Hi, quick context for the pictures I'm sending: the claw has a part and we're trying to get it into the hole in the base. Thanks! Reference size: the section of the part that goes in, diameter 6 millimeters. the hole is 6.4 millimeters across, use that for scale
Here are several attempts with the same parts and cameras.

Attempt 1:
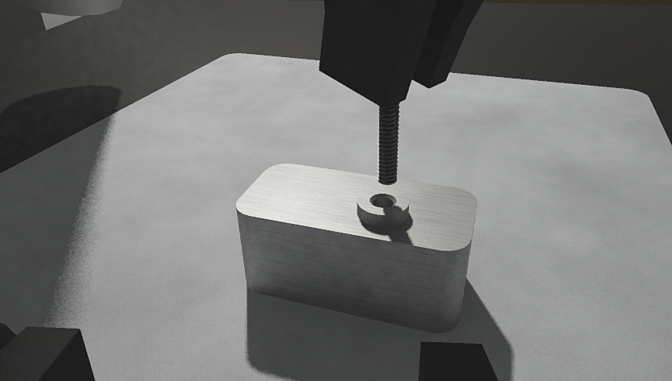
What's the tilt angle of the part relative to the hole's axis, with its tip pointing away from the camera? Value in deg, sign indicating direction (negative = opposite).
1.8

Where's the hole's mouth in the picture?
(383, 200)

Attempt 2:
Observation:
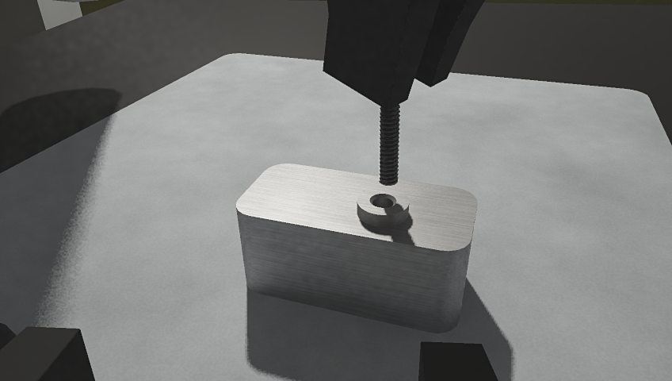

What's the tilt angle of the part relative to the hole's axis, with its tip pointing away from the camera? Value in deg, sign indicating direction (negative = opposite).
-1.6

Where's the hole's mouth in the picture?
(383, 200)

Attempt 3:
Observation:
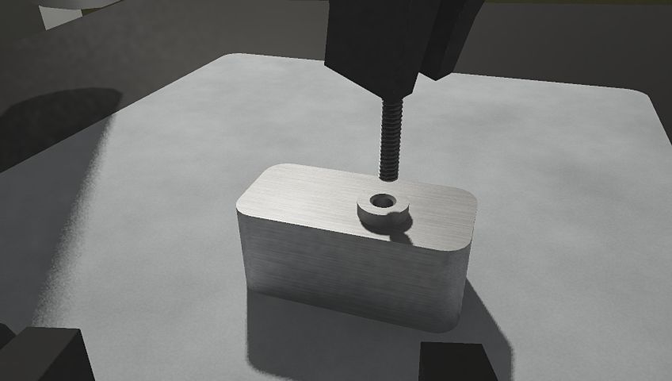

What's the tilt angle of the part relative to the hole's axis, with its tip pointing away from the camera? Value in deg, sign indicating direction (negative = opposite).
0.3

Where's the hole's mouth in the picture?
(383, 200)
